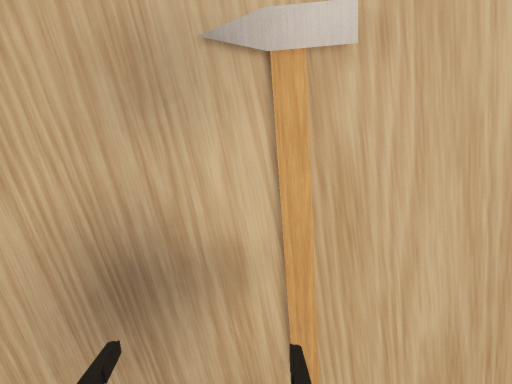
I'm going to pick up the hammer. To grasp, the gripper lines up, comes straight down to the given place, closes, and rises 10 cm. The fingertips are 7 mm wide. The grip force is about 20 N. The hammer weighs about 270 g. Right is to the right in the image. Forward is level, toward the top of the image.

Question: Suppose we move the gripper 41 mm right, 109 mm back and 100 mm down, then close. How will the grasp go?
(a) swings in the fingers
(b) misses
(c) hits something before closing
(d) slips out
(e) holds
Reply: a

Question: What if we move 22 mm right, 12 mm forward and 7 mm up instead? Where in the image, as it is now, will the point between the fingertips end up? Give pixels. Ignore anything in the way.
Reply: [256, 338]

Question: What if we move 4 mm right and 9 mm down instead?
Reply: [215, 334]
